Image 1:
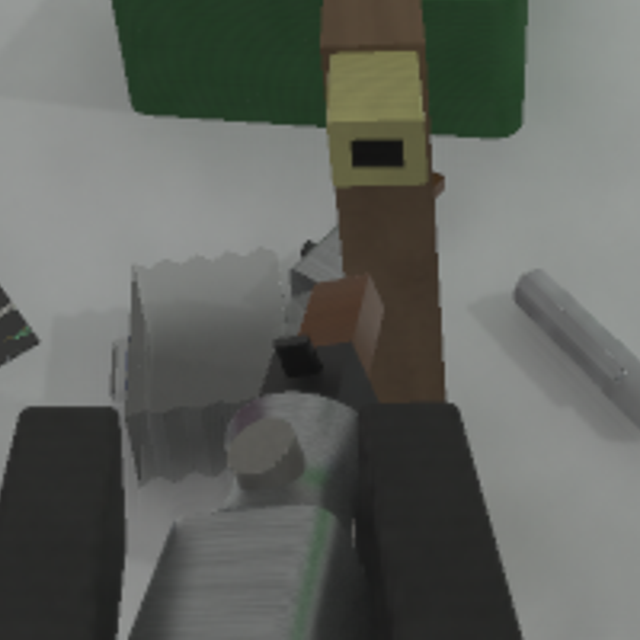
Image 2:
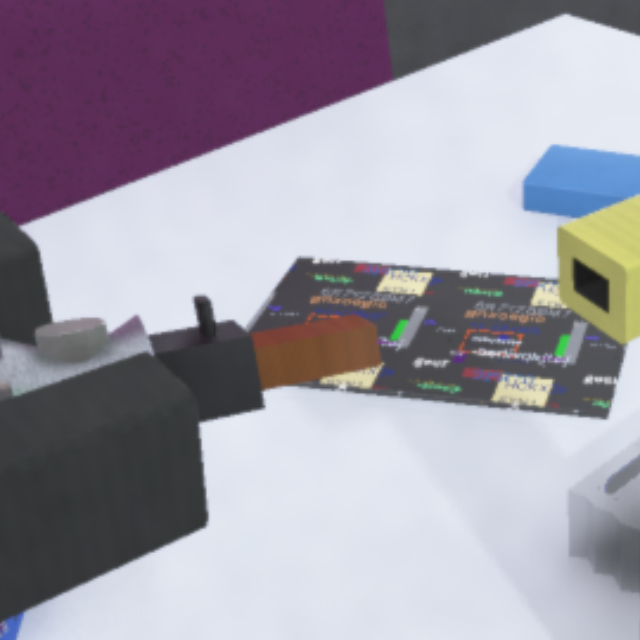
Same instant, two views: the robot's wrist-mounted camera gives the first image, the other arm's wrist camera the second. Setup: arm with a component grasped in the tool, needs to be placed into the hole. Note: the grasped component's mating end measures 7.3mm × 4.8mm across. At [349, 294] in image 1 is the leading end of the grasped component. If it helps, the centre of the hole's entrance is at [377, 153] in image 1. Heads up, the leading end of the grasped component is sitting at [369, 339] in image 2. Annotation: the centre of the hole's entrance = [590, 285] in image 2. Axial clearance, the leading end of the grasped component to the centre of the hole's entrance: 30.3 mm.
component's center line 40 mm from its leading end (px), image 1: [266, 596]
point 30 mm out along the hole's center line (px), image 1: [381, 309]
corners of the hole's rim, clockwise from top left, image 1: [350, 140], [402, 138], [404, 167], [352, 168]
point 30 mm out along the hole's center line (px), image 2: [390, 371]
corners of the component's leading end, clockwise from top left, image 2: [356, 313], [376, 325], [382, 365], [362, 352]
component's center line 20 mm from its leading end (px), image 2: [194, 374]
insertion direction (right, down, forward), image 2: [0.79, -0.40, 0.47]
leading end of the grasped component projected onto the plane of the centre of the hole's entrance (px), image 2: [572, 255]
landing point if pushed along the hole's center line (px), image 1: [350, 139]
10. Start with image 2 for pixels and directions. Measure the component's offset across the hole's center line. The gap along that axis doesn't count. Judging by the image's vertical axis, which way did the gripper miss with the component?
Up
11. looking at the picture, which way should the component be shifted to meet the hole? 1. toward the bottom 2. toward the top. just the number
1
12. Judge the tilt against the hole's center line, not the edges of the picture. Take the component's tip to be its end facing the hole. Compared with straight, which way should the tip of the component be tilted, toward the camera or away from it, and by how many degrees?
Away from the camera, 4°
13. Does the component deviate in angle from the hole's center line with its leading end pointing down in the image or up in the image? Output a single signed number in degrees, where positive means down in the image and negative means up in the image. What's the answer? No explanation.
11
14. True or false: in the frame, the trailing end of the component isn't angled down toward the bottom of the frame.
True
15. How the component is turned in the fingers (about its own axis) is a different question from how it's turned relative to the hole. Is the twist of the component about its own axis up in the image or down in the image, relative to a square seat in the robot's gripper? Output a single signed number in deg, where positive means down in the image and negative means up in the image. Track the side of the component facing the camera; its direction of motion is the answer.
-23
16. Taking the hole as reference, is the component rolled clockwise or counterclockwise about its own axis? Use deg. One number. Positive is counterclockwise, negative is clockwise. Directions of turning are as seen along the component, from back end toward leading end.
18
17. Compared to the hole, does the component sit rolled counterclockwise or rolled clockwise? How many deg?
counterclockwise, 18 degrees
